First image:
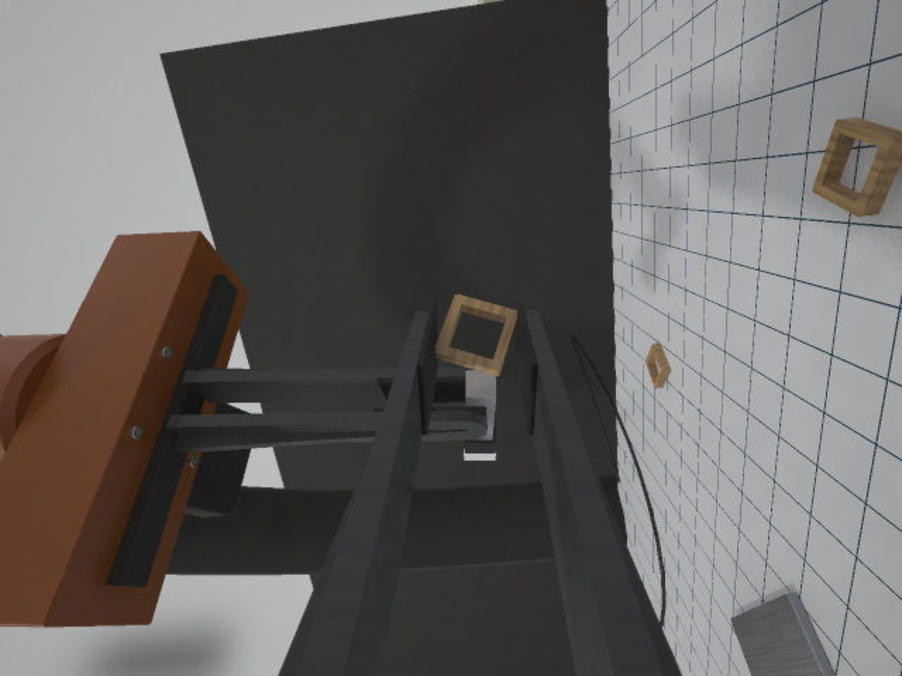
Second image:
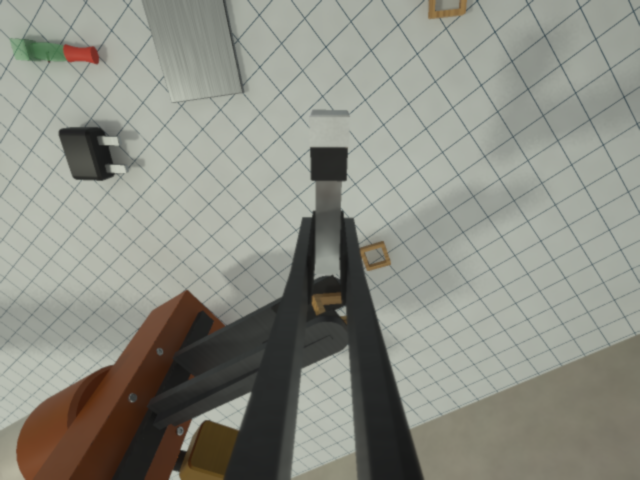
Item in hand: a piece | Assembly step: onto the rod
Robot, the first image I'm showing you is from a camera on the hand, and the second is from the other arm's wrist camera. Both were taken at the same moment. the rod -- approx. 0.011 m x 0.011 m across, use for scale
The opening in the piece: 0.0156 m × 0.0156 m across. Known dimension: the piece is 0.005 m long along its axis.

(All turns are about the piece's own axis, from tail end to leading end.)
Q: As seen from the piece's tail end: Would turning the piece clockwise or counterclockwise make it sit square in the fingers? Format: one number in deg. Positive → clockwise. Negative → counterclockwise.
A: -18

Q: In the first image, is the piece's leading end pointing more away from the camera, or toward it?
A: away
